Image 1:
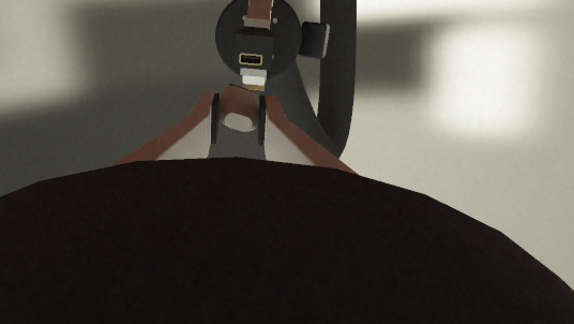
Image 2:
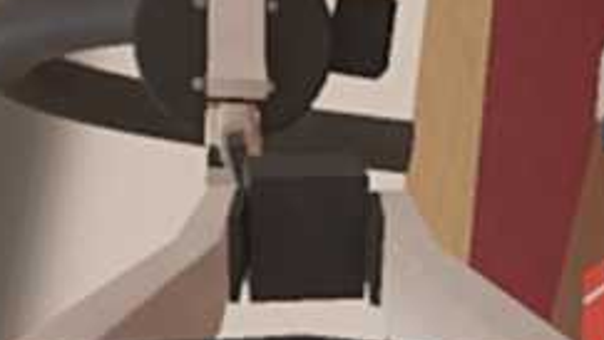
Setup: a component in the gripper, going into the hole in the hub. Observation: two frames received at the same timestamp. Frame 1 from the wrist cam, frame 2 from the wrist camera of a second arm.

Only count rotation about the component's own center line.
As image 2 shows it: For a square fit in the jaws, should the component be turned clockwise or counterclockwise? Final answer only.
Clockwise

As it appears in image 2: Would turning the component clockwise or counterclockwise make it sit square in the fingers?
Clockwise

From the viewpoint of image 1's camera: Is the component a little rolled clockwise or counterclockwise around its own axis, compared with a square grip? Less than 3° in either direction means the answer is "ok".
Clockwise
